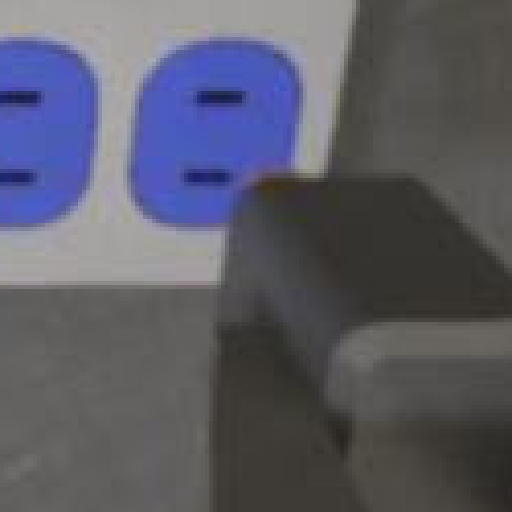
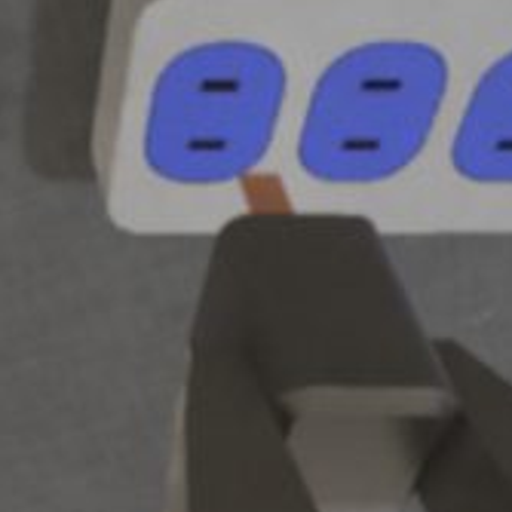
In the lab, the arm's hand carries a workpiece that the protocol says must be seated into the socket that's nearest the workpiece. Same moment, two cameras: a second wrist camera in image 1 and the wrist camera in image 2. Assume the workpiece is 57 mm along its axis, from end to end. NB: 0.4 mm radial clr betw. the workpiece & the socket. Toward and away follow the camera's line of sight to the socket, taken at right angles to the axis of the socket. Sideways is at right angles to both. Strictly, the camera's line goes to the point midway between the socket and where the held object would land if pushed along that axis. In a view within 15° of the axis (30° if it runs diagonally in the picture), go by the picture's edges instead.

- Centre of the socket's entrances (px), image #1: [214, 138]
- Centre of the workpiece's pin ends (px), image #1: [264, 219]
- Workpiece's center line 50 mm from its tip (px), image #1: [413, 432]
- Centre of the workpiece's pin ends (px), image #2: [249, 206]
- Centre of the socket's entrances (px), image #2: [213, 116]
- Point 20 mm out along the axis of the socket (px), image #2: [239, 176]
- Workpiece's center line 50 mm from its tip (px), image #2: [329, 437]
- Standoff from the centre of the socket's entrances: 27 mm
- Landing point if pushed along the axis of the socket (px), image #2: [212, 120]
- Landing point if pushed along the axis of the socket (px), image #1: [214, 132]

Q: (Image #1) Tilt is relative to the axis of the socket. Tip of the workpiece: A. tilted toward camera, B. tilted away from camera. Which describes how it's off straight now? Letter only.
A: B

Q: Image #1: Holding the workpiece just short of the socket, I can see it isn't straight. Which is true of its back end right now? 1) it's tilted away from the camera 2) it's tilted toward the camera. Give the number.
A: 2

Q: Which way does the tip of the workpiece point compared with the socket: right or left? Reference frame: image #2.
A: Right

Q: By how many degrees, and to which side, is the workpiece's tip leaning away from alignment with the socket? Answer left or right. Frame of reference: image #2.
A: 2 degrees, right

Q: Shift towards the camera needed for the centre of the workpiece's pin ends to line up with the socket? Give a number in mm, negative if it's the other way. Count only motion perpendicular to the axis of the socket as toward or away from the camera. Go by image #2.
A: 1
